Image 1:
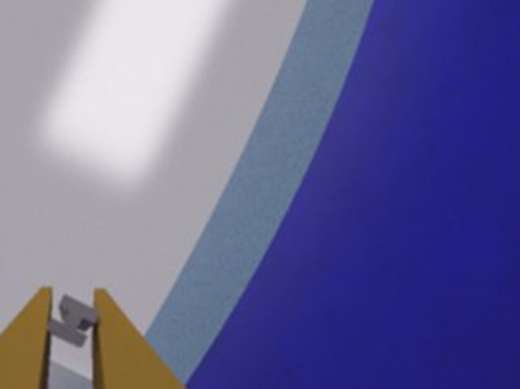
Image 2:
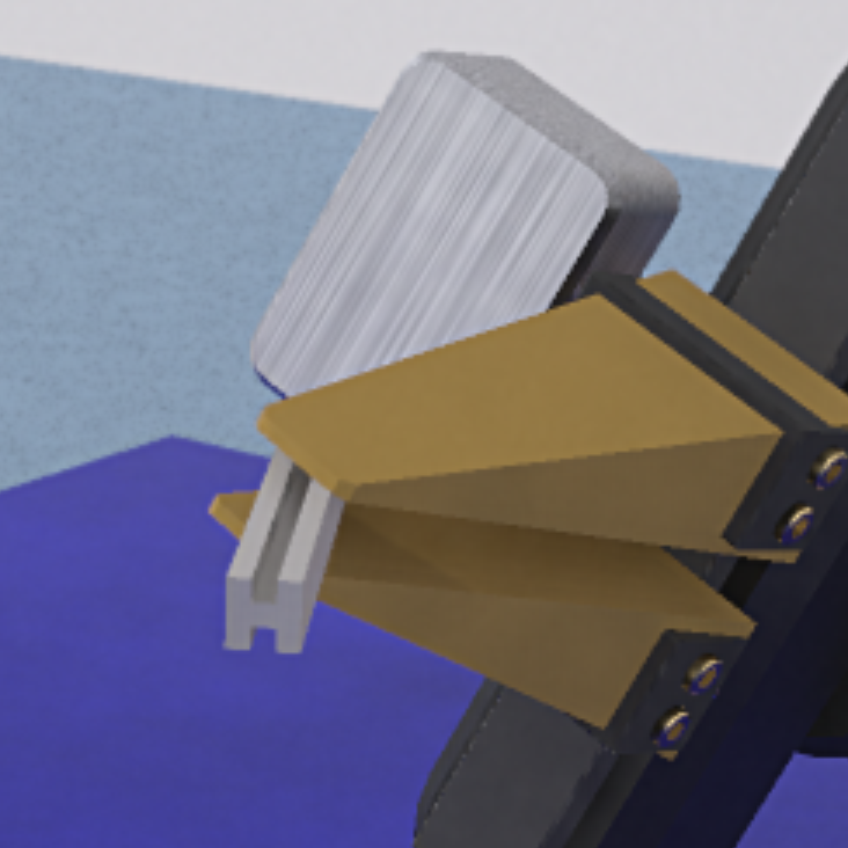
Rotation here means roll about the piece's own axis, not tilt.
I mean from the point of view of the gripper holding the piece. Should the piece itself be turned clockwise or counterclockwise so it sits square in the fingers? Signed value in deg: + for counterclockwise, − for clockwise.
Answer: 26
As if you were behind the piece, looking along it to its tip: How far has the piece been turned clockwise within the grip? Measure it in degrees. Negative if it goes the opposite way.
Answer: 26
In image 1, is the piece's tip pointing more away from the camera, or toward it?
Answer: away
